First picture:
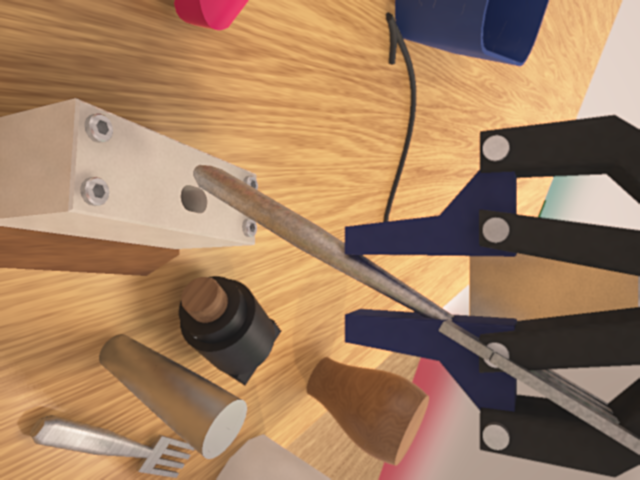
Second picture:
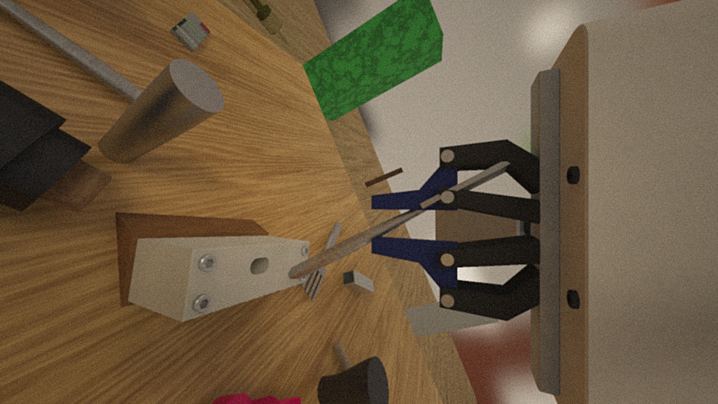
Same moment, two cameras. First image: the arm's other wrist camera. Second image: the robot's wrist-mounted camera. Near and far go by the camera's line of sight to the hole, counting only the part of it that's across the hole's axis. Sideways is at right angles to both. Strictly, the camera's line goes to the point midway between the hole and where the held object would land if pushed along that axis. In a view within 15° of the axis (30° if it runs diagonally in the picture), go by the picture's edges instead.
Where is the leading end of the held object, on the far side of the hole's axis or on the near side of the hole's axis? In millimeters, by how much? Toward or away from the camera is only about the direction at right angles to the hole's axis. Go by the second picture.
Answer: 11.8 mm to the far side
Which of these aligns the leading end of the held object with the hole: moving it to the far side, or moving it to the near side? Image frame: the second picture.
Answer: Near side
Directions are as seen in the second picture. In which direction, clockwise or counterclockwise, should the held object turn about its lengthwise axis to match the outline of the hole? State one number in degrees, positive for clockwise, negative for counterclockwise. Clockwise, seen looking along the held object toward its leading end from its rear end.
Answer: 1.7
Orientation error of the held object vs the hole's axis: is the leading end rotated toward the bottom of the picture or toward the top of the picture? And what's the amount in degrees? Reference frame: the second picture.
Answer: 29.0° down
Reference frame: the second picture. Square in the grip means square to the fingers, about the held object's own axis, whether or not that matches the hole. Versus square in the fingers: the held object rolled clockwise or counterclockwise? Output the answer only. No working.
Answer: Clockwise
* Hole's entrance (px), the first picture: (194, 199)
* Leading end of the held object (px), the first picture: (201, 172)
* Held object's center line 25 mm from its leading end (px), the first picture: (270, 213)
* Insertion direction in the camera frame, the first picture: [-0.90, 0.05, 0.43]
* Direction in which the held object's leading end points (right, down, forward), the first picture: [-0.78, -0.47, 0.41]
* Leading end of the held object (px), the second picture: (292, 274)
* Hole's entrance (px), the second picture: (260, 265)
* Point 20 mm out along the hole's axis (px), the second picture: (292, 272)
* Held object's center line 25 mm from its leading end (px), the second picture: (330, 255)
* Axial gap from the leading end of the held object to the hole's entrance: 11.5 mm
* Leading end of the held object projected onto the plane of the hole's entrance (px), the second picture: (274, 271)
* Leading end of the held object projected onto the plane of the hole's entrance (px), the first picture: (168, 176)
